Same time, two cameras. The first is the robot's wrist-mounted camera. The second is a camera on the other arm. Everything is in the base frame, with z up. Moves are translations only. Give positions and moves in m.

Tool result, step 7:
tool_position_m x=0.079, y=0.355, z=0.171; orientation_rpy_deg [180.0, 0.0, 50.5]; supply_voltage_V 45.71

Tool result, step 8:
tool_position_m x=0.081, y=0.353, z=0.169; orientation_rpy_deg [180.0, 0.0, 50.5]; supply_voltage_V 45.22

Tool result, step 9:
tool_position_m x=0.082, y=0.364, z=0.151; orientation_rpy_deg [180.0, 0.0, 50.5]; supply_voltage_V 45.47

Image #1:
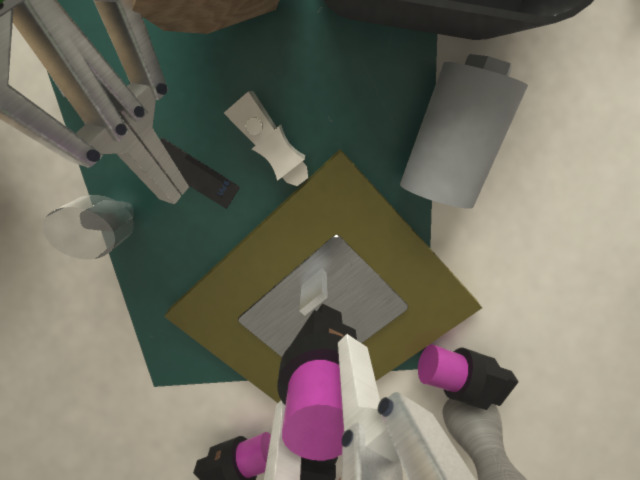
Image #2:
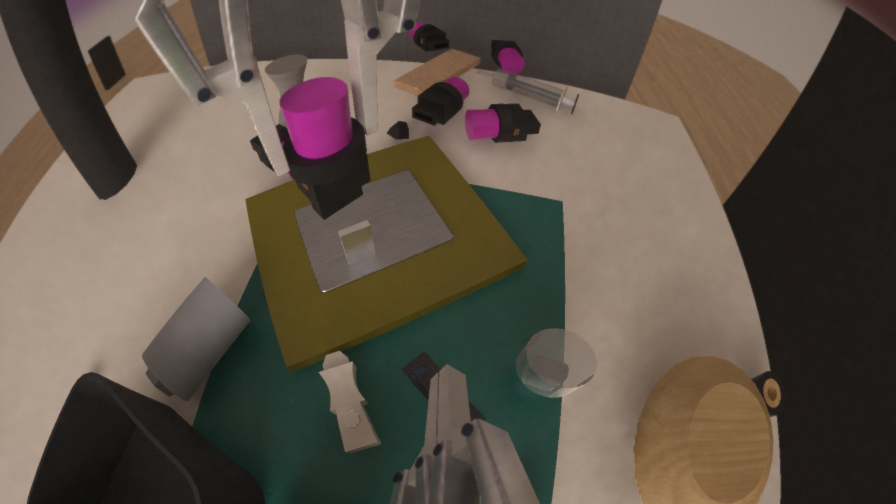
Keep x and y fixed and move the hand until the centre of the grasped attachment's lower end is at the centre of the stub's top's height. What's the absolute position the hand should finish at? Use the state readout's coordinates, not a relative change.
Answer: x=0.082, y=0.364, z=0.127
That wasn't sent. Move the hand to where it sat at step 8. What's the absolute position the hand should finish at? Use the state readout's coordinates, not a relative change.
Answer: x=0.081, y=0.353, z=0.169
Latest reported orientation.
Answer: [180.0, 0.0, 50.5]
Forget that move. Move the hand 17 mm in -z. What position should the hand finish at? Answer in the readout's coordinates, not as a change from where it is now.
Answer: x=0.082, y=0.364, z=0.134
